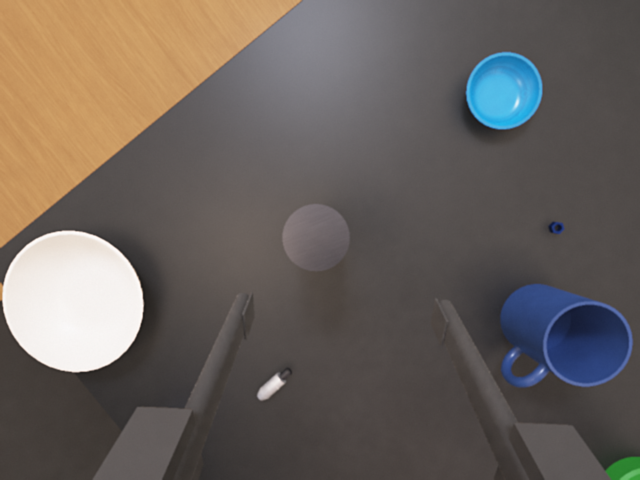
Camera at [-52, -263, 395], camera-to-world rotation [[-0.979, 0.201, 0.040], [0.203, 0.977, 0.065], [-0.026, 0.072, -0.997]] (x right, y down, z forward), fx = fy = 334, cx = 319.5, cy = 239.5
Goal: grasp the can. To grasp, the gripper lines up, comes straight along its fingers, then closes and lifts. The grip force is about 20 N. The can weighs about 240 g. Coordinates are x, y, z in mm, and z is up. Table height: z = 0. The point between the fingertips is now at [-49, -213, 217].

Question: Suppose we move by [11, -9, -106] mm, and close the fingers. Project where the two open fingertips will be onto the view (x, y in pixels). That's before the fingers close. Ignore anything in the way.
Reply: [267, 264] and [379, 267]

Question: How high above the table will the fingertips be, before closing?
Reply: 111 mm

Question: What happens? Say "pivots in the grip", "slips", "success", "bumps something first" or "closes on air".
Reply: slips
